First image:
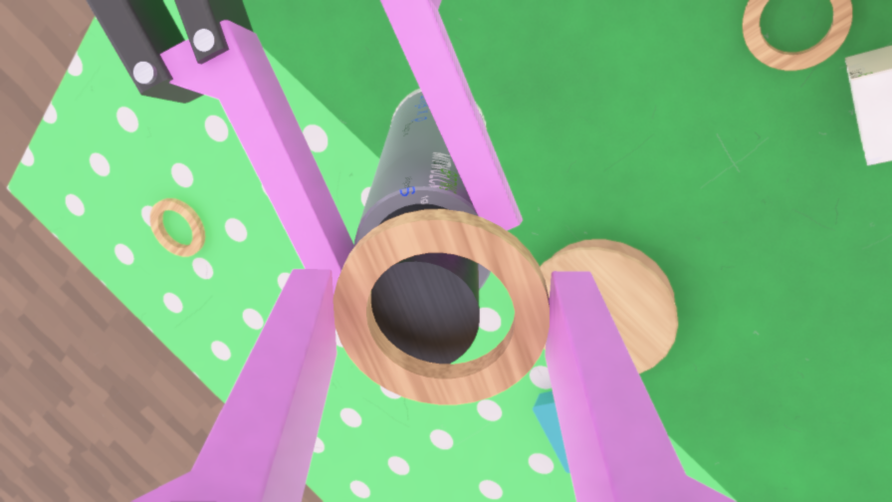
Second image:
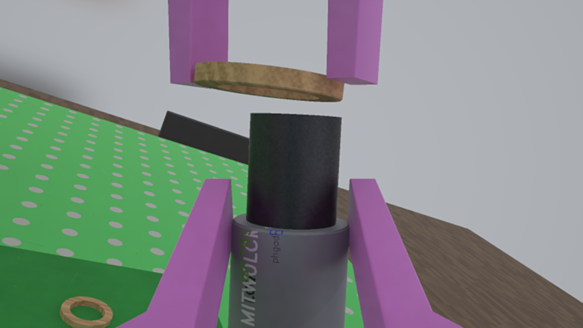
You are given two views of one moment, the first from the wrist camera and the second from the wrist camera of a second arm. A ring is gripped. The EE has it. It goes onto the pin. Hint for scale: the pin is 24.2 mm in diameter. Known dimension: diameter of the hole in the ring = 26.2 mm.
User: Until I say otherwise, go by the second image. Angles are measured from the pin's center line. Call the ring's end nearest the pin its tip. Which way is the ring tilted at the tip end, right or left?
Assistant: Left
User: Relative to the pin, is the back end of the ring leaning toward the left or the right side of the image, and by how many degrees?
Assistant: Toward the right side, 3.9 degrees
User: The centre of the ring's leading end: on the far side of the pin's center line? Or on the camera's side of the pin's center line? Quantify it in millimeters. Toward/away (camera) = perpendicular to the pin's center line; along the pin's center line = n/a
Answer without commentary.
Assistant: Camera's side, 3.1 mm
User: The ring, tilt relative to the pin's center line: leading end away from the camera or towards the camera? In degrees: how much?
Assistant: Towards, 0.1 degrees
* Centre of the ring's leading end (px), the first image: [442, 304]
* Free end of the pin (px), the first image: [416, 318]
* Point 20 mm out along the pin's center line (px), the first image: [408, 380]
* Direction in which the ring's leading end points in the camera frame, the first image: [0.09, -0.46, 0.88]
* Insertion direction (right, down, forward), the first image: [0.03, -0.43, 0.90]
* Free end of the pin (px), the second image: [296, 115]
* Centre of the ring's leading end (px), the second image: [268, 92]
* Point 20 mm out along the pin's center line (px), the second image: [299, 39]
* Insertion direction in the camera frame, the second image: [-0.05, 1.00, 0.07]
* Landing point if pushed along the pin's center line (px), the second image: [267, 113]
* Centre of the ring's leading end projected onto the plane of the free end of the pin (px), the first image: [443, 290]
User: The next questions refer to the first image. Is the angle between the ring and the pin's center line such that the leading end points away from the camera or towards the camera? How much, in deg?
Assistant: Towards, 2.2 degrees
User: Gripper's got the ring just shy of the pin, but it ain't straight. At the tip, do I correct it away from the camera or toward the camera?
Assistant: Away
